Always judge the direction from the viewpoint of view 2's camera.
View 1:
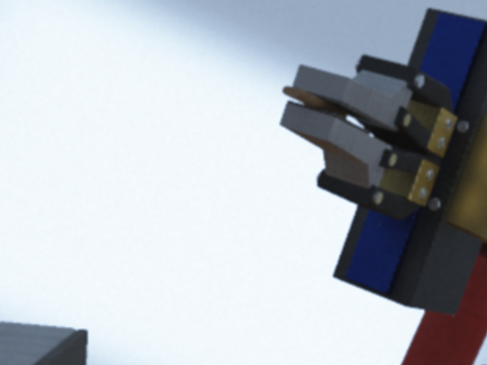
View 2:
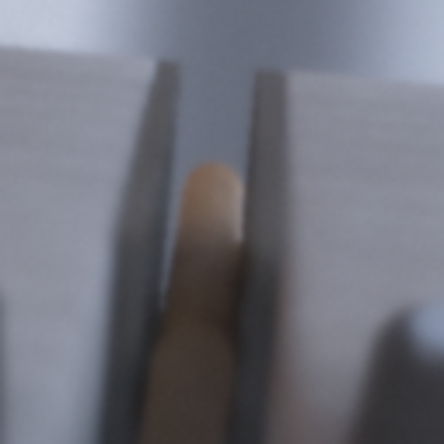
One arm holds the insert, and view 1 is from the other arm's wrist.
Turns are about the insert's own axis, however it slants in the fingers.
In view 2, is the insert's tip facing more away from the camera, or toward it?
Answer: Away
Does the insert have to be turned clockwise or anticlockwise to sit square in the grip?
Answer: Anticlockwise
